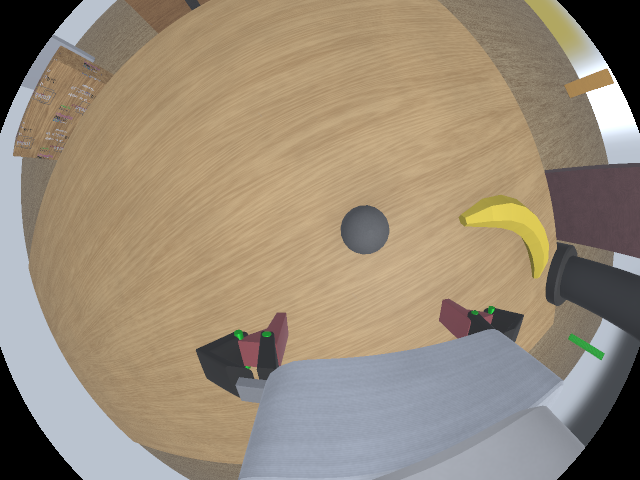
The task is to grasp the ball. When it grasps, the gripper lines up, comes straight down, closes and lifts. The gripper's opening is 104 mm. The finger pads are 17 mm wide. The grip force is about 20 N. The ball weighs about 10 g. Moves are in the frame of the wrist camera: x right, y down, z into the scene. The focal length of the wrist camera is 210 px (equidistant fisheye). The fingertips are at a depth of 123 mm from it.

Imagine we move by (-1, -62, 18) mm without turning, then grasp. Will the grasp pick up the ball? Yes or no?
Yes

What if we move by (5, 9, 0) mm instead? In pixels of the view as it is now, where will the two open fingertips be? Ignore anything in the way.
(295, 337) and (444, 322)

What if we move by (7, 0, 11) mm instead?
(300, 318) and (440, 305)
